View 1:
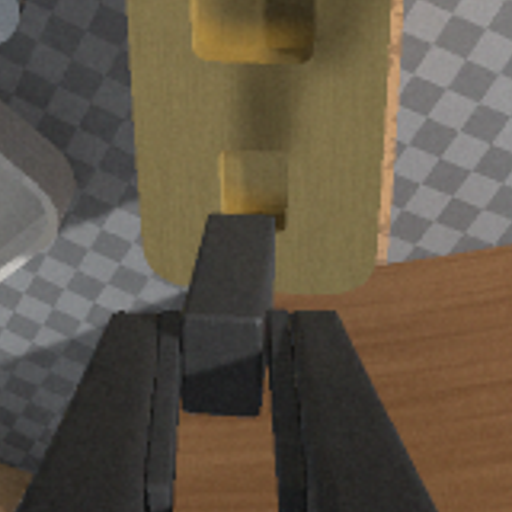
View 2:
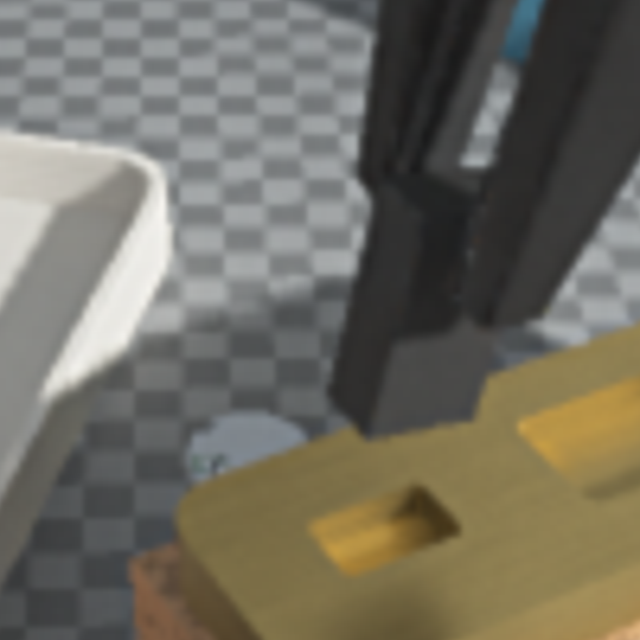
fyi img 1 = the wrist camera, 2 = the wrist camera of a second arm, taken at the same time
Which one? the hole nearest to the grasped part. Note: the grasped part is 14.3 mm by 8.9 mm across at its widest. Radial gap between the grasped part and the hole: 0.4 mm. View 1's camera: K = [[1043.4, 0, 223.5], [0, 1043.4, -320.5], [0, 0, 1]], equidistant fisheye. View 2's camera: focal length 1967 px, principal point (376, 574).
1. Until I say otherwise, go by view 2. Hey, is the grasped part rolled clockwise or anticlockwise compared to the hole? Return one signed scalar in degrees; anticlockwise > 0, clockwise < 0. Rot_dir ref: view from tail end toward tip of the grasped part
0
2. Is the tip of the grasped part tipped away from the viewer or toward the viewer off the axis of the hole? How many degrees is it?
Toward, 5°
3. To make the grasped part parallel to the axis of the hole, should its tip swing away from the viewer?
Yes
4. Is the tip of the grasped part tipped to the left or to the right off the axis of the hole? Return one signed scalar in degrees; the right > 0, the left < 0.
-10
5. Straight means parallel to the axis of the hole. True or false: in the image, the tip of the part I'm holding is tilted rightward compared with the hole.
False
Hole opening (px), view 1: (253, 192)
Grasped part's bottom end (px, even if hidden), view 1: (241, 259)
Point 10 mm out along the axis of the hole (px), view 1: (246, 234)
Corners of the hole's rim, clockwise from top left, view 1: (219, 149), (287, 152), (286, 233), (221, 229)
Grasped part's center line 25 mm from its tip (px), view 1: (221, 363)
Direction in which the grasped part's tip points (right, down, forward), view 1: [0.10, 0.04, 0.99]
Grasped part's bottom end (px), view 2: (399, 409)
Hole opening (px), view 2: (385, 528)
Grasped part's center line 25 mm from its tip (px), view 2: (457, 201)
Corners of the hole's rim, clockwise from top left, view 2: (304, 525), (420, 481), (467, 531), (349, 578)
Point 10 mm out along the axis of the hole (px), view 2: (389, 459)
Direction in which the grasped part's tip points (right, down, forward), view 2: [-0.22, 0.76, 0.62]
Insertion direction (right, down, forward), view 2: [-0.03, 0.72, 0.69]
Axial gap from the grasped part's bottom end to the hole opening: 16.5 mm
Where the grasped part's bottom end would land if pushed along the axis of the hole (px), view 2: (393, 525)
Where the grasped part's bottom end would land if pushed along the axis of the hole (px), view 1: (253, 187)
